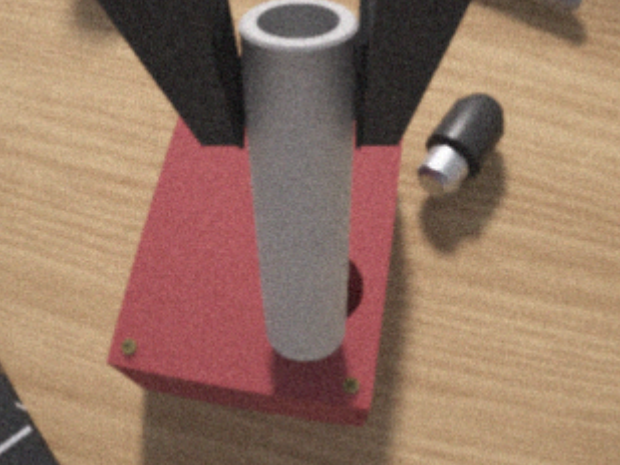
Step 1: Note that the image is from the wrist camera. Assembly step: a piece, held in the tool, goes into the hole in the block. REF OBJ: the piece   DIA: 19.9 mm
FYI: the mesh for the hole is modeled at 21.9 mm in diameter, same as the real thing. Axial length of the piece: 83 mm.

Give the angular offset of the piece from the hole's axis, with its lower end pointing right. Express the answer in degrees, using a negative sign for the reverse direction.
-2
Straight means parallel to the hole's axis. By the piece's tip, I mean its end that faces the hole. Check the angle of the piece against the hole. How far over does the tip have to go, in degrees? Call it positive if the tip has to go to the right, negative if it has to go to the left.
+2°
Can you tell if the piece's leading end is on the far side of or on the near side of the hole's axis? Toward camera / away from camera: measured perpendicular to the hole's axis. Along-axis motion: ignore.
near side
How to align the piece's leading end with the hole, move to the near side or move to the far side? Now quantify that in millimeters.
far side, 13 mm
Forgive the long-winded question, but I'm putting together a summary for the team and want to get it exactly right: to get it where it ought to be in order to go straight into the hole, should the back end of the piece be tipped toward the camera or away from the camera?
Toward
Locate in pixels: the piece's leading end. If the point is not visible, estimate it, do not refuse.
[305, 328]
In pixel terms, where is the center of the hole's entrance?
[322, 287]
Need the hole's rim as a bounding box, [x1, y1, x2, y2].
[282, 249, 363, 326]
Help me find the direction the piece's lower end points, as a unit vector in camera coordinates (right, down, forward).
[-0.01, 0.77, 0.64]
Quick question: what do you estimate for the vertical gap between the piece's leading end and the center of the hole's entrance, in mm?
7 mm
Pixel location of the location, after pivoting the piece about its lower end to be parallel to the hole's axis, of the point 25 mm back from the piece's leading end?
[301, 296]
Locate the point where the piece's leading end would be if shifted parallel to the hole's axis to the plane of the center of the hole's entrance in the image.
[306, 335]
